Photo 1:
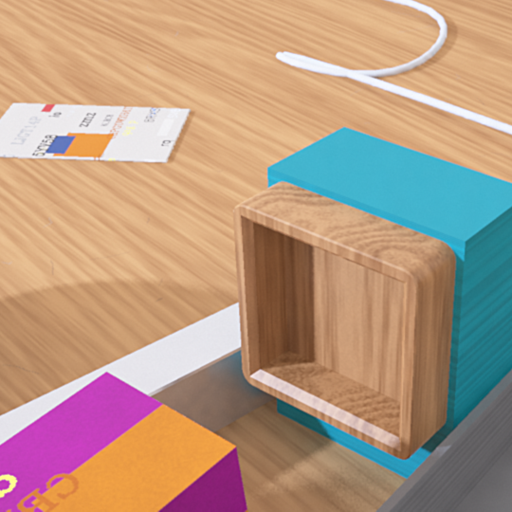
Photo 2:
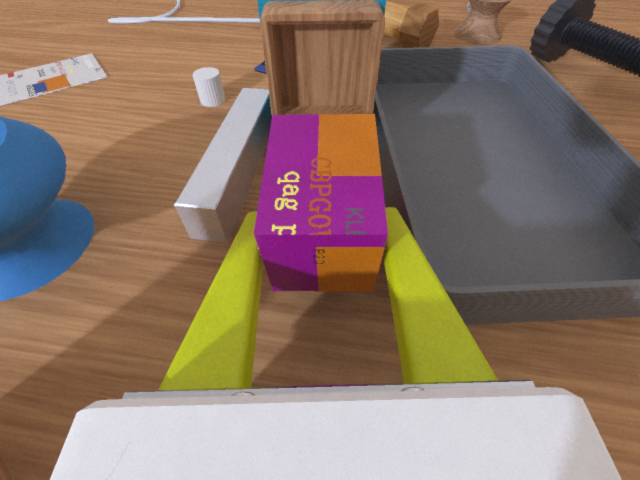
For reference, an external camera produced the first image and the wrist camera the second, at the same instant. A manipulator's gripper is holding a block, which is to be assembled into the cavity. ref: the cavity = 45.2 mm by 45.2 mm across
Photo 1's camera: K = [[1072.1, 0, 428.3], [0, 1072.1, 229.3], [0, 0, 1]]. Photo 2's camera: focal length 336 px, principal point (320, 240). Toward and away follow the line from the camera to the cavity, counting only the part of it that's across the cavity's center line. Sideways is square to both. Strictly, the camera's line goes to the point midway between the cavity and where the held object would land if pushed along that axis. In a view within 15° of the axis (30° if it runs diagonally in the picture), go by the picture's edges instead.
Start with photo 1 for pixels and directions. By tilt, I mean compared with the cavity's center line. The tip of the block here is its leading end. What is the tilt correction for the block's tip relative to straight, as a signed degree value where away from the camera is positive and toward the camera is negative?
+5.4°
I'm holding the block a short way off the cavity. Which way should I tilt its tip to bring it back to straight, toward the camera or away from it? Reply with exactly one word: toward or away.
away
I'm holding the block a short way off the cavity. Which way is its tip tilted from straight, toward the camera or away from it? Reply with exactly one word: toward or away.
toward
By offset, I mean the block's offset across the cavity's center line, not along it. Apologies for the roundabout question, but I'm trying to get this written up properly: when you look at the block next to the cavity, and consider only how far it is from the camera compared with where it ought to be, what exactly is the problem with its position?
It's too far from the camera
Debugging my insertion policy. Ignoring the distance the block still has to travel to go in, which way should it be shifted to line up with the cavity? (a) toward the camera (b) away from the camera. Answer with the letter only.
a
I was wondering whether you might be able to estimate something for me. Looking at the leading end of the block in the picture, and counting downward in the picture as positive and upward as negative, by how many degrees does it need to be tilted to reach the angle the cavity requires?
+1.5°
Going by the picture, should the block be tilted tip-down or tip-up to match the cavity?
tip-down
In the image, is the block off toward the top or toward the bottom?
Bottom
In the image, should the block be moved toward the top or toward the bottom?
Top
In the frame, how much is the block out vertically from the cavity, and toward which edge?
6.7 mm, toward the bottom edge
